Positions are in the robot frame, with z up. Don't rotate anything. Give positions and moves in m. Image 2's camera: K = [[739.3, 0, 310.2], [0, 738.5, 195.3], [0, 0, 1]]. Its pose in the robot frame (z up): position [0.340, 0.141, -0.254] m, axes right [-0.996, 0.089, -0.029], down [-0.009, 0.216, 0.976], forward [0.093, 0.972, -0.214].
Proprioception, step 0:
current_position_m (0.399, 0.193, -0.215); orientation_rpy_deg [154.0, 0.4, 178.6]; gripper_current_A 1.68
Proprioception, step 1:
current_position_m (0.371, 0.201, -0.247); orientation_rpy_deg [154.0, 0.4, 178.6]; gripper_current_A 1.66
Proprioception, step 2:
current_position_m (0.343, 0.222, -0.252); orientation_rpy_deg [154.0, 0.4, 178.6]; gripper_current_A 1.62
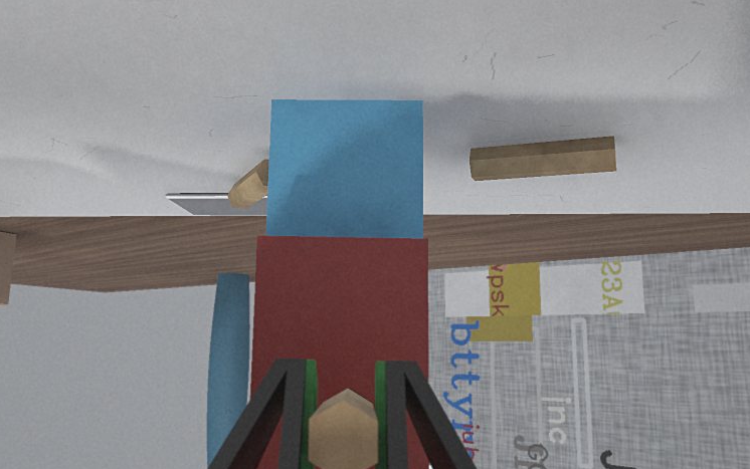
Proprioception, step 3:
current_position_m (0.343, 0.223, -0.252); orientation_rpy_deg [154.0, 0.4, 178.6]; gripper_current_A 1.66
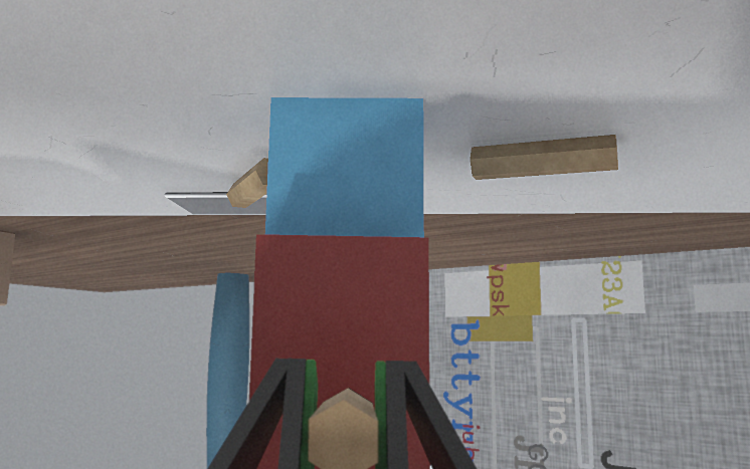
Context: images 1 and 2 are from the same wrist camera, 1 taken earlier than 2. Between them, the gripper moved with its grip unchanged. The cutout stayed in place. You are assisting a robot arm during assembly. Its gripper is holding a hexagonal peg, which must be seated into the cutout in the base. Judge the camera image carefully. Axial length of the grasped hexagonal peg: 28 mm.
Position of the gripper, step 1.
(0.371, 0.201, -0.247)
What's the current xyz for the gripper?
(0.343, 0.223, -0.252)
